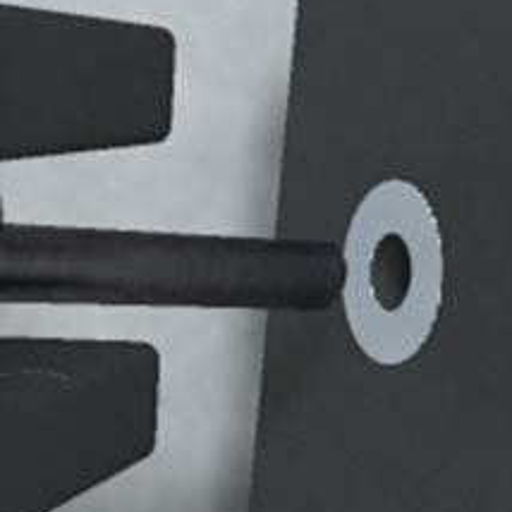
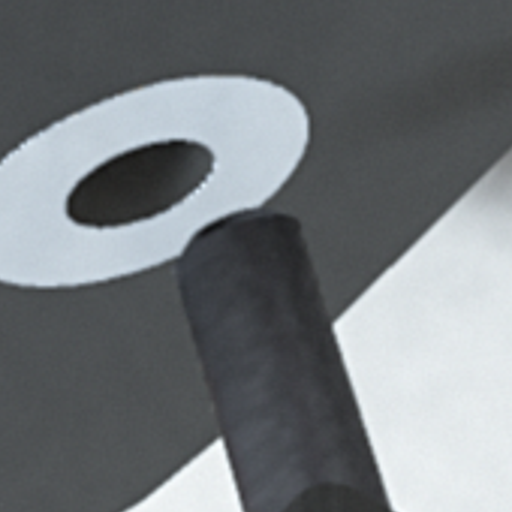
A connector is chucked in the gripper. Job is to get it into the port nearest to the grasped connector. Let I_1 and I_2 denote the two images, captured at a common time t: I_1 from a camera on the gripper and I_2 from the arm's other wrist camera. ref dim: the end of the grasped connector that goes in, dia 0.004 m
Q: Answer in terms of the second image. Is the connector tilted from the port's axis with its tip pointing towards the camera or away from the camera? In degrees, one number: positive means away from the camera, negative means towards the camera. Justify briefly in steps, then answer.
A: If it were straight, the connector would be seen about 63° from end-on
It's seen about 69° from end-on
Its back end leans 69 - 63 = 6° away from the camera, so its tip points towards the camera
Final answer: -6

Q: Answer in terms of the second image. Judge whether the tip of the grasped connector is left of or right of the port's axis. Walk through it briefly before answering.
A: Tip at (232, 229), port at (140, 183)
Gap along the axis ≈ 1.9 mm
Pushed straight in, it lands at (214, 176)
Its miss has a component of 71.9 px right
Scale that way ≈ 33.9 px/mm
Offset = 71.9 / 33.9 = 2.1 mm
Final answer: Right

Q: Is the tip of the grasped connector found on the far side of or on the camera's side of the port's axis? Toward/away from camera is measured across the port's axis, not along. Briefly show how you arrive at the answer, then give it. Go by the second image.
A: The second image: tip at (232, 229), port at (140, 183)
The first image: tip at (335, 276), port at (391, 271)
Let g be the gap along the axis, d the offset away from the second image's camera, and s the offset to the right in the second image
s ≈ 2.1 mm
In the second image it looks 2.3 mm out along the axis: 0.88 g + 0.48 d - 0.01 s = 2.3
In the first image it looks 0.1 mm across the axis (down is positive): -0.83 d + 0.56 s = 0.1
Solving: g = 1.9 mm, d = 1.3 mm
Final answer: Far side
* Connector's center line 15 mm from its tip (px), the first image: (39, 264)
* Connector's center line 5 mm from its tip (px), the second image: (279, 383)
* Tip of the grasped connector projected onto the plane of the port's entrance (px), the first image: (368, 274)
